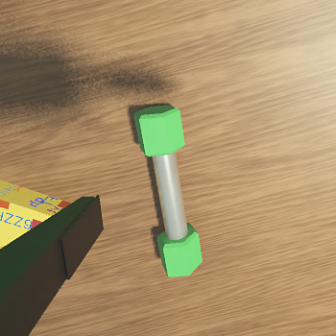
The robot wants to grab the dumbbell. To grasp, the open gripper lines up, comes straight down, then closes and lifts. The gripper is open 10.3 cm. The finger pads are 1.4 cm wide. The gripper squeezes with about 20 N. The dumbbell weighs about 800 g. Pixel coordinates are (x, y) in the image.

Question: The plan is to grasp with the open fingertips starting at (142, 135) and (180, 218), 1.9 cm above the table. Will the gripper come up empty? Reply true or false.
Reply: true
